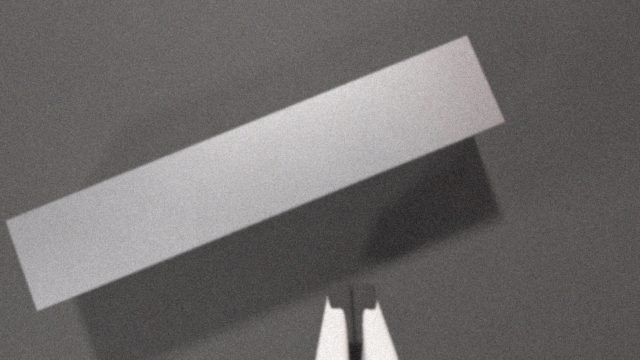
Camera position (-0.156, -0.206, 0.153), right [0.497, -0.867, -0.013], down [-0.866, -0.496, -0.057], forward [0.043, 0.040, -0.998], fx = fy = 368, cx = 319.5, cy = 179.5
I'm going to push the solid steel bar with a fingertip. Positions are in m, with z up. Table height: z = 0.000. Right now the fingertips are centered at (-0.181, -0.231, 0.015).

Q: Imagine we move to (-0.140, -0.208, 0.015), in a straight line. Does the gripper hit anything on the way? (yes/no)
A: yes

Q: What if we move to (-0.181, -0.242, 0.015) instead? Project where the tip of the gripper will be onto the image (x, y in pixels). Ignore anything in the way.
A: (376, 310)

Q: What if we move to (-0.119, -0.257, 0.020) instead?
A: (497, 182)
